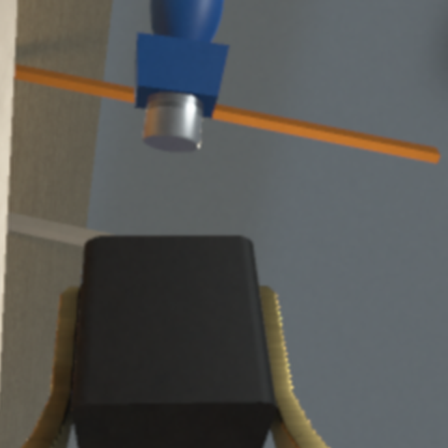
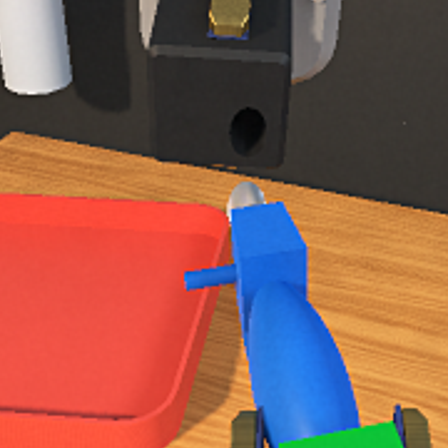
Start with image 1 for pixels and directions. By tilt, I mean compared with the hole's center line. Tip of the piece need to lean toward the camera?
Yes
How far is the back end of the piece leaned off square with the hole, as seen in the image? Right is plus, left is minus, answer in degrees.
7°
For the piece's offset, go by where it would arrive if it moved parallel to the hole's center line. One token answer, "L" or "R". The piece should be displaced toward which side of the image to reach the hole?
L
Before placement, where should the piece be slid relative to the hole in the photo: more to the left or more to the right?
It should be slid more to the left.
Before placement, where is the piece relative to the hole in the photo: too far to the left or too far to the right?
It's too far to the right.
